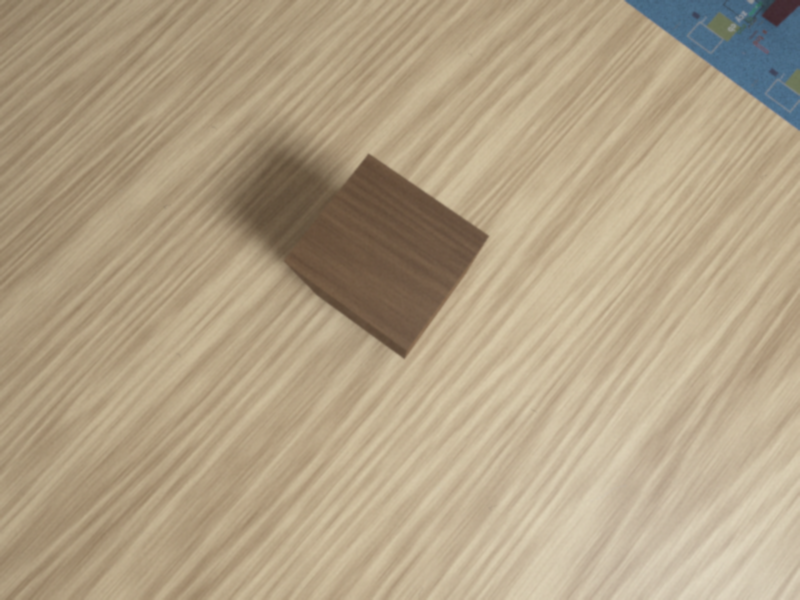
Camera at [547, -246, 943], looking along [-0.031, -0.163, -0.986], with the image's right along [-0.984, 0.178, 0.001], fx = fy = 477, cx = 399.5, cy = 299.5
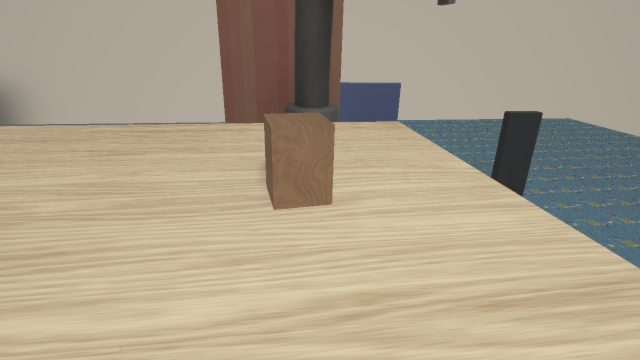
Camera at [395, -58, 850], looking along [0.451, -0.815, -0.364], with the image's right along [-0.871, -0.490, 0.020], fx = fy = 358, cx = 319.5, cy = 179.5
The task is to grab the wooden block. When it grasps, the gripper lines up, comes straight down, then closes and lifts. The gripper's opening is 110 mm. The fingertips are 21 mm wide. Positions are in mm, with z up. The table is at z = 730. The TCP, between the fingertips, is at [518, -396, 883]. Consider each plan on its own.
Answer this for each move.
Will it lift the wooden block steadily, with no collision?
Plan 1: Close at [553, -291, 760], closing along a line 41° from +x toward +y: Yes
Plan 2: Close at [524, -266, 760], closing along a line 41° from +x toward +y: Yes
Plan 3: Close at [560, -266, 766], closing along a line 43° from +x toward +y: Yes
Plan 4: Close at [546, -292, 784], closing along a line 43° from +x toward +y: Yes
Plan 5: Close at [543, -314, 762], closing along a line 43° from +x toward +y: Yes
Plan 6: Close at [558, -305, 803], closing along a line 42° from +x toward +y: No
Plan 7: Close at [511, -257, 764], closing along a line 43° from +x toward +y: No
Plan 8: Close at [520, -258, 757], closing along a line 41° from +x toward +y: No
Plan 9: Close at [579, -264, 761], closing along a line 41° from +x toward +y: No
